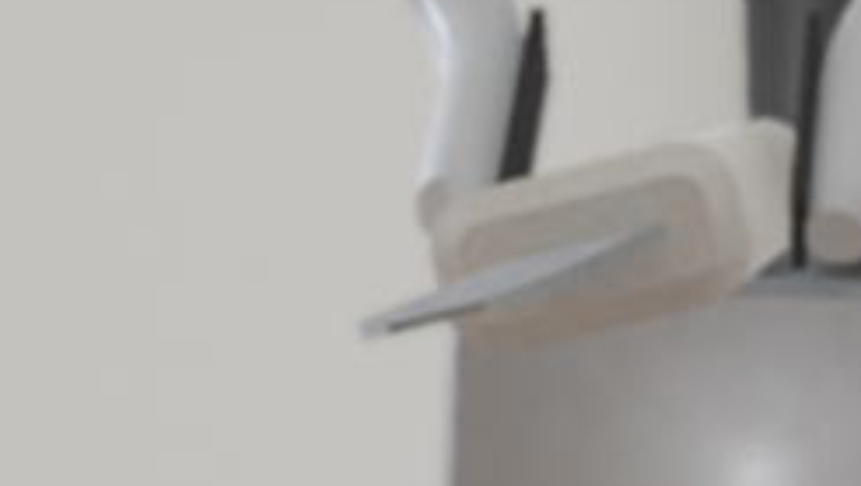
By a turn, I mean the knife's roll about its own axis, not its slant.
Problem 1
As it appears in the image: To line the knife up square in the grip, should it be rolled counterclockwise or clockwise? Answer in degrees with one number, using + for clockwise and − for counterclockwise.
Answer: 15
